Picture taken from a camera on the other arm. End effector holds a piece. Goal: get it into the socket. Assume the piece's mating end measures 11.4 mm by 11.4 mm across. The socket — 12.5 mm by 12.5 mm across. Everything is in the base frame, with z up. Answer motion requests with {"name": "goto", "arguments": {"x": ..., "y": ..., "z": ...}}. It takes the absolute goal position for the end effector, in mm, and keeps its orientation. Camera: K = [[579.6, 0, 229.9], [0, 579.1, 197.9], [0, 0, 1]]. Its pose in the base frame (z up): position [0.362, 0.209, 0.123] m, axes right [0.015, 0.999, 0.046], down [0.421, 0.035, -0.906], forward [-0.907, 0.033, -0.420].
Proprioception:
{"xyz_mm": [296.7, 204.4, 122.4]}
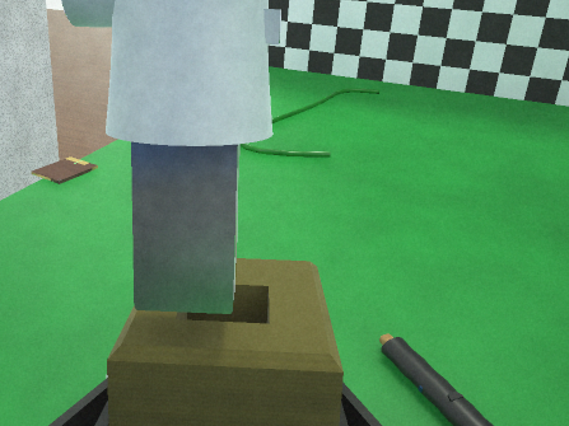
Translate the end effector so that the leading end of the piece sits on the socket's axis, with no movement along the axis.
{"name": "goto", "arguments": {"x": 288.0, "y": 209.2, "z": 120.9}}
